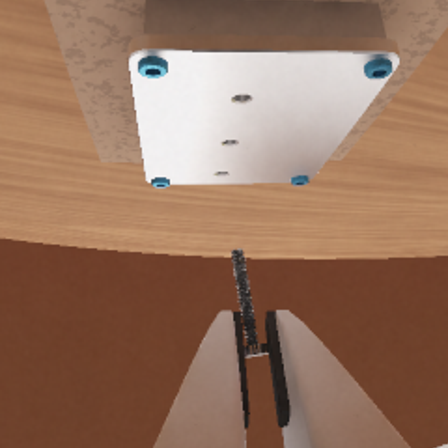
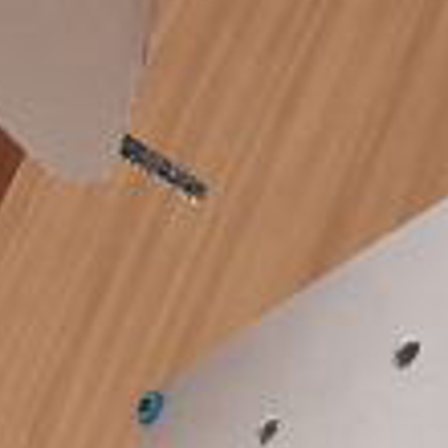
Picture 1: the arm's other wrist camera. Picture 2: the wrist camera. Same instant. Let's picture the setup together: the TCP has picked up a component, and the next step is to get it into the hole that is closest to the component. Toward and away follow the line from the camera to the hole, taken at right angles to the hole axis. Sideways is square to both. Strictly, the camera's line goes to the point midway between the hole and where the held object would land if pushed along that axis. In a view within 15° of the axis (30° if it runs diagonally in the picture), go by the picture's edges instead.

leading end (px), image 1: (237, 250)
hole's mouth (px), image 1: (241, 99)
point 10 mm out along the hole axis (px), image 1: (244, 137)
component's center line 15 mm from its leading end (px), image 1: (248, 317)
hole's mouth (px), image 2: (405, 352)
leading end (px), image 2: (200, 194)
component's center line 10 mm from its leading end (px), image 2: (139, 155)
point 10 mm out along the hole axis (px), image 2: (353, 317)
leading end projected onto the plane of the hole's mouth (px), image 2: (410, 333)
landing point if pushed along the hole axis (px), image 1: (230, 97)
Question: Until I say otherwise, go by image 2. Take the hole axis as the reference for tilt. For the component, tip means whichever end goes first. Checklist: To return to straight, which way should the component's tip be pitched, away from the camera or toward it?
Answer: The tip should be pitched 8° toward the camera.
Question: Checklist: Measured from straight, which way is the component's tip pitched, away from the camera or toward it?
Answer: The tip is pitched 8° away from the camera.
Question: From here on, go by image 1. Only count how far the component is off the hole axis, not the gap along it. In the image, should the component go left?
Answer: No
